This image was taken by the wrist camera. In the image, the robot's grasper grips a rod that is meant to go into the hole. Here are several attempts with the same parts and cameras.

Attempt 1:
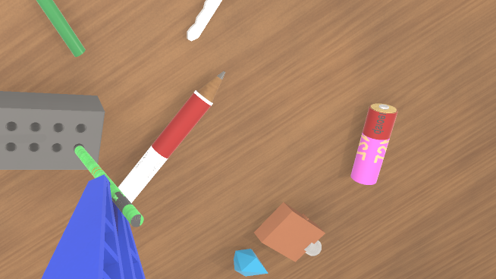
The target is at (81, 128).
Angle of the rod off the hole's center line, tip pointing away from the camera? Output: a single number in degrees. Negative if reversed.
6
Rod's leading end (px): (78, 149)
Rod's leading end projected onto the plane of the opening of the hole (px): (74, 132)

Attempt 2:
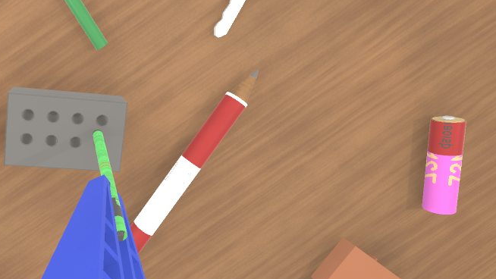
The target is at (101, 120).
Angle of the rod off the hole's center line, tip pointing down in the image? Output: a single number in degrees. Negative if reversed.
-16
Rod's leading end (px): (97, 133)
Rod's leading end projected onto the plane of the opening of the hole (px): (97, 132)

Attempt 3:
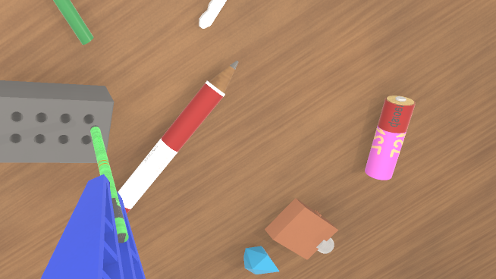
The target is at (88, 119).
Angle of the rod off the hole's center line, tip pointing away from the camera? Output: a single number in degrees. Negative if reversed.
-4
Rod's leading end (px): (94, 129)
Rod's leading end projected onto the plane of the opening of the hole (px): (91, 119)

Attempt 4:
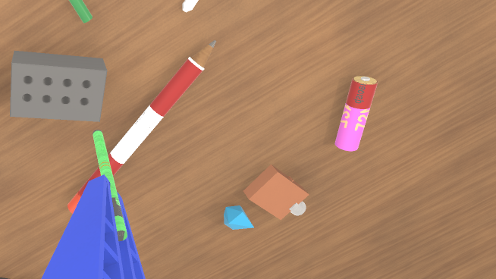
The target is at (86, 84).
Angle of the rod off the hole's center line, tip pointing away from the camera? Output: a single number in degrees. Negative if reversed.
0
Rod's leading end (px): (97, 133)
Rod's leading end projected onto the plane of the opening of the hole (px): (86, 84)

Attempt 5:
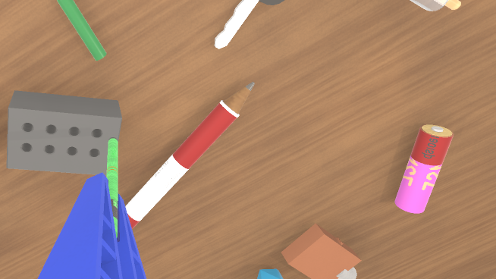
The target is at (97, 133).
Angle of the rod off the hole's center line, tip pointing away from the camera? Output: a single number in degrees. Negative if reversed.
3
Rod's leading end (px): (113, 141)
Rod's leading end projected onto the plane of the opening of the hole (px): (111, 129)

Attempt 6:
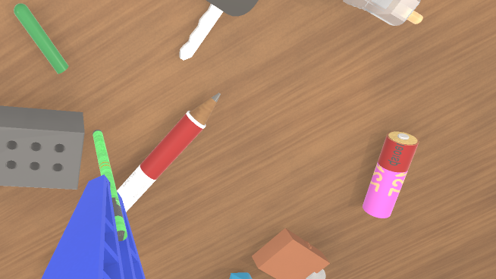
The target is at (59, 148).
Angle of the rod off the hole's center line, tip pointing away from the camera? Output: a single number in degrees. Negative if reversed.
0
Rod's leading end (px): (97, 133)
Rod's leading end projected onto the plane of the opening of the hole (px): (96, 127)

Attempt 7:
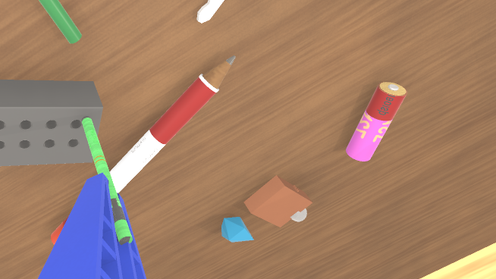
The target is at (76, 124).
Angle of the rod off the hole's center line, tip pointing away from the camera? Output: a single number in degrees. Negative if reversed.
1
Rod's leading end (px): (86, 120)
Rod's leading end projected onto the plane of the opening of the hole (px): (85, 118)
